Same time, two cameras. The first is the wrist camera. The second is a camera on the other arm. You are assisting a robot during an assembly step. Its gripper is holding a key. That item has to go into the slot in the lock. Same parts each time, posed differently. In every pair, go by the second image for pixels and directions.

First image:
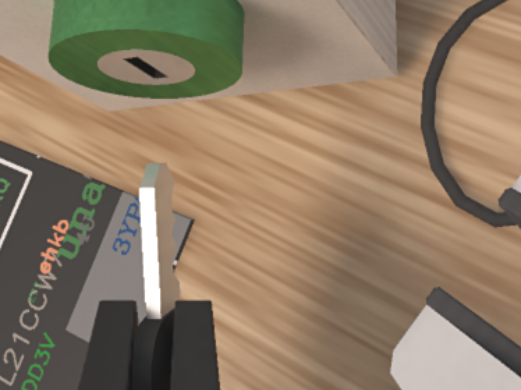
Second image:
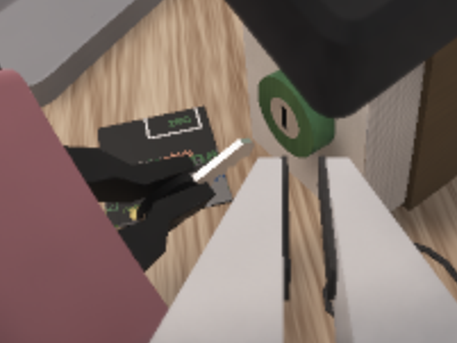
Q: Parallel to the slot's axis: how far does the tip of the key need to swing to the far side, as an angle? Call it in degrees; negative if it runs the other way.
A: 15.9

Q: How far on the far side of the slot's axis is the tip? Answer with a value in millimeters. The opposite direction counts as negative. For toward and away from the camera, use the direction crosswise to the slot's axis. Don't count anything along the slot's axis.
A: -4.5
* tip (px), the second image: x=251, y=141
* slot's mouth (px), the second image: x=284, y=117
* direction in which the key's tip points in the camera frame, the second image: [0.77, -0.61, 0.18]

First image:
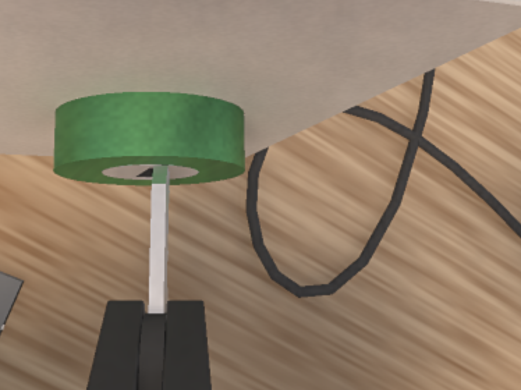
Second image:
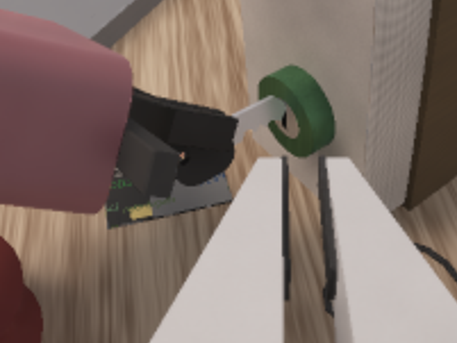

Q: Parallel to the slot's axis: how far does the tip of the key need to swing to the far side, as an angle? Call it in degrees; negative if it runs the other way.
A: 0.7

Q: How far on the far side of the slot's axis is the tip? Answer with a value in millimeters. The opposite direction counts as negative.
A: -4.4
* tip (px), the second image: x=283, y=104
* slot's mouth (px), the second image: x=284, y=117
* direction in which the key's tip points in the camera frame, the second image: [0.80, -0.41, 0.43]

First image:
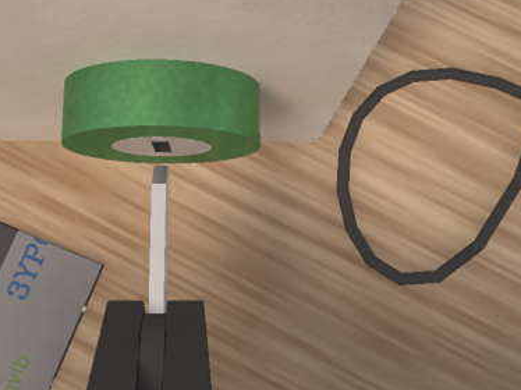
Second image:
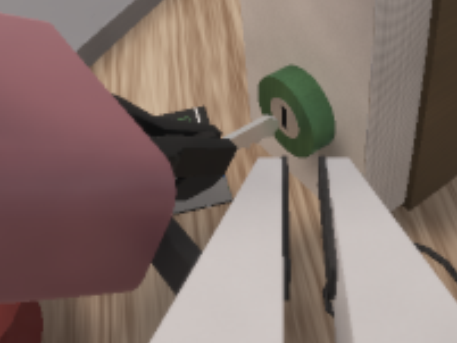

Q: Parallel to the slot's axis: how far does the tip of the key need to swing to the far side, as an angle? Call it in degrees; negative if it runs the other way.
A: 0.0

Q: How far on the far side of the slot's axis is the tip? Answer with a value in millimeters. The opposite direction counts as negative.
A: 0.0
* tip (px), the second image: x=276, y=122
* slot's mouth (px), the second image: x=284, y=117
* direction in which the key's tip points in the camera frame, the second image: [0.79, -0.42, 0.44]

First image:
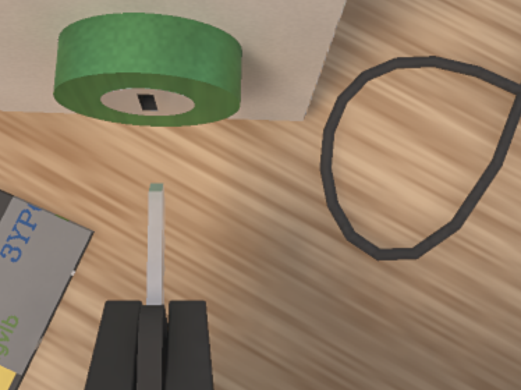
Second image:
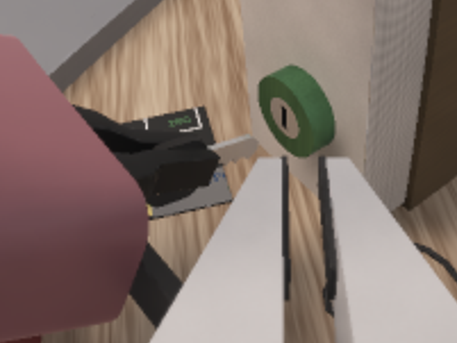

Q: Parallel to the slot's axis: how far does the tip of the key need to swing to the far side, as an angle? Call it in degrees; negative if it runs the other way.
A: -15.6
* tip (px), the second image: x=256, y=144
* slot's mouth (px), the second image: x=284, y=117
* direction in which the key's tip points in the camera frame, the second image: [0.73, -0.21, 0.65]

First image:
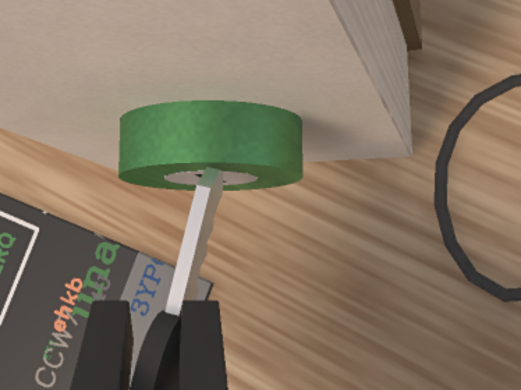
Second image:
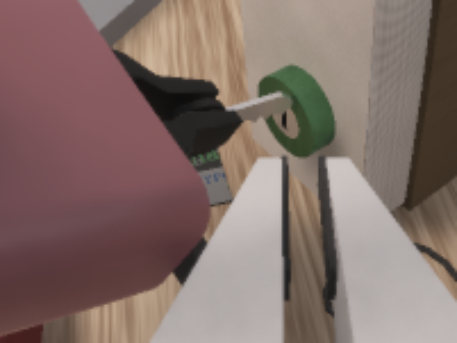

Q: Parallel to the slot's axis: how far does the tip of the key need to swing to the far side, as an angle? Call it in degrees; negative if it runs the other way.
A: 9.7

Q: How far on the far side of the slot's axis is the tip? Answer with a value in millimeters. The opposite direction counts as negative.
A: -10.2
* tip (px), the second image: x=290, y=100
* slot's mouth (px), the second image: x=284, y=117
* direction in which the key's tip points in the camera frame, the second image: [0.92, -0.28, 0.28]

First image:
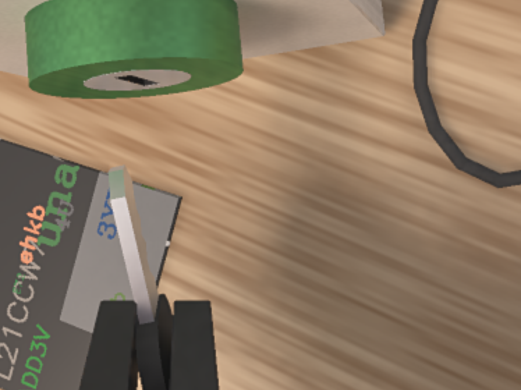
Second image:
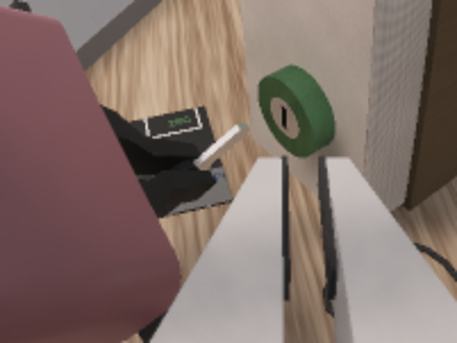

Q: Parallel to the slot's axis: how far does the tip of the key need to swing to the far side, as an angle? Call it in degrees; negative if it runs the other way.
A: 13.7

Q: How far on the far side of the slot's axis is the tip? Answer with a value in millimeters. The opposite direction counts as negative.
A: 1.9
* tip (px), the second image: x=247, y=125
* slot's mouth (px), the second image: x=284, y=117
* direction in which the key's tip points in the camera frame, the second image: [0.74, -0.64, 0.22]
